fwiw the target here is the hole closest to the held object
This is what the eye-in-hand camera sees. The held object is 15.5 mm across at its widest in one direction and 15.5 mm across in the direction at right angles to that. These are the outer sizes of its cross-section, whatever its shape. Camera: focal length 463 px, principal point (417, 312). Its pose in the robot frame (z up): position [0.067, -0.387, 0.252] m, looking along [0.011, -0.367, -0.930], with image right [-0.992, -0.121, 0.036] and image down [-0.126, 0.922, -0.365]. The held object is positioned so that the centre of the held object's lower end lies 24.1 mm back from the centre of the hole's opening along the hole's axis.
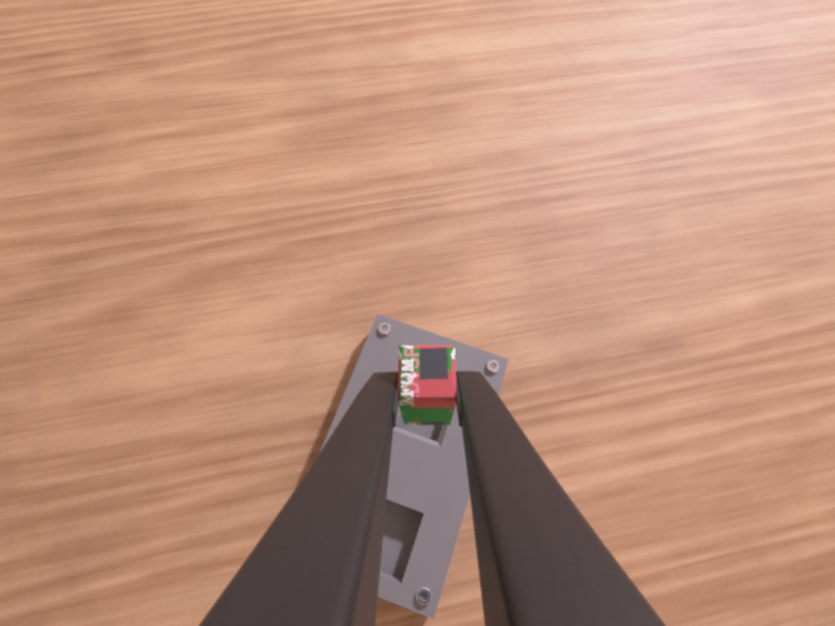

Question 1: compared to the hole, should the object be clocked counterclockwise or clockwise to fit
clockwise
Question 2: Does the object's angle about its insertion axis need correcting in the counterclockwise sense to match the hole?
No.
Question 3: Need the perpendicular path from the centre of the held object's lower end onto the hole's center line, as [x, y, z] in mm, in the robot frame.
[-0.1, -0.5, 0.0]
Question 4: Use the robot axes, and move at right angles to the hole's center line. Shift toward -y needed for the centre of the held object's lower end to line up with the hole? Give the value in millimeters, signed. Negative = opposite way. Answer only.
+1
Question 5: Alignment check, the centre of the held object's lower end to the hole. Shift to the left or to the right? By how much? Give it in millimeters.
0 mm
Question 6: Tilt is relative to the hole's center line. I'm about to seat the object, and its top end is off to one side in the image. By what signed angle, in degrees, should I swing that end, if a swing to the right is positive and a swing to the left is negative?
3°
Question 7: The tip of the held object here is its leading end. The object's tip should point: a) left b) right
a
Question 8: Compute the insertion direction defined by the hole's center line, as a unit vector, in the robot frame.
[0.00, 0.00, -1.00]
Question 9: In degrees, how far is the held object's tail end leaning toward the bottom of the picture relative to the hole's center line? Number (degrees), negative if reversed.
-1
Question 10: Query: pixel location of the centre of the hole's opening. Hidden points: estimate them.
(424, 412)
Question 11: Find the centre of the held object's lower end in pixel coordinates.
(427, 402)
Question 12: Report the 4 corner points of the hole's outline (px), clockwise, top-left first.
(411, 385), (451, 400), (437, 441), (396, 426)
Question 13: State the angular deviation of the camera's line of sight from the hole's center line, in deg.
10
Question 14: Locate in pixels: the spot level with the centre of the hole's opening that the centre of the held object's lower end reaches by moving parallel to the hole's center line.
(423, 414)
